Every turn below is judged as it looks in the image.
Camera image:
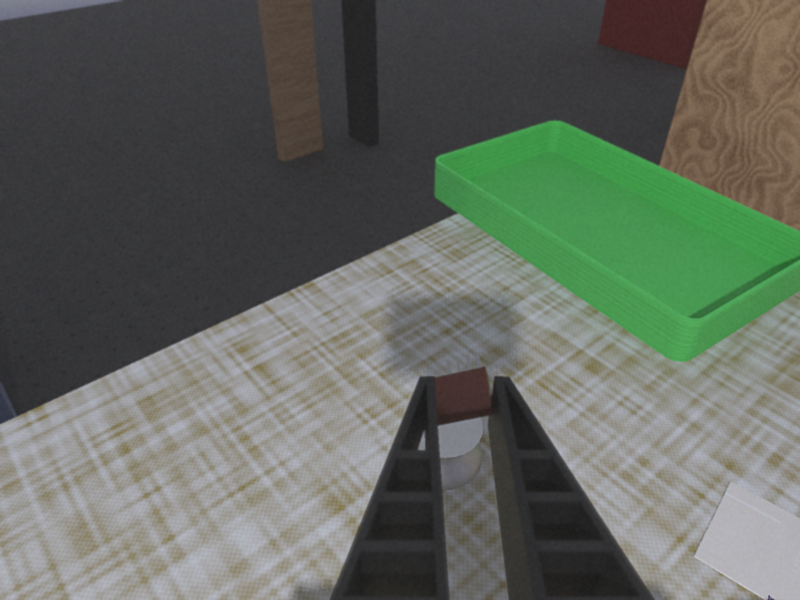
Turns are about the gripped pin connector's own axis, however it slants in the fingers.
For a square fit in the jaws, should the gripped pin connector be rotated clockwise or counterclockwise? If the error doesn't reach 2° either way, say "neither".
Clockwise
